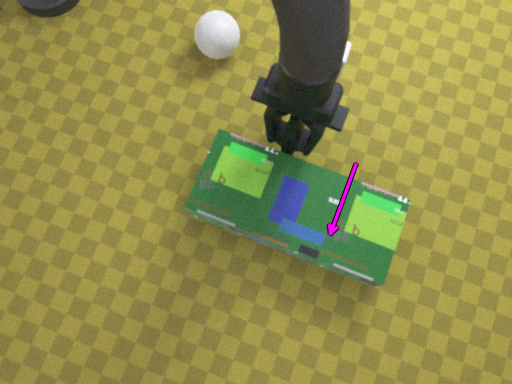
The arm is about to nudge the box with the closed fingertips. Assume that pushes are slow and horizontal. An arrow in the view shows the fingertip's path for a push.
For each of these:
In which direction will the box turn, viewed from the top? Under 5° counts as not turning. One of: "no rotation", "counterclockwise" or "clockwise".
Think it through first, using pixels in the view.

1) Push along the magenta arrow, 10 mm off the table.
Center of mass: [295, 208]
Path: [356, 164] to [330, 233]
Looking along the push, its line passes 47 mm left of the center of mass.
Pushing on the left turns it clockwise.
Answer: clockwise
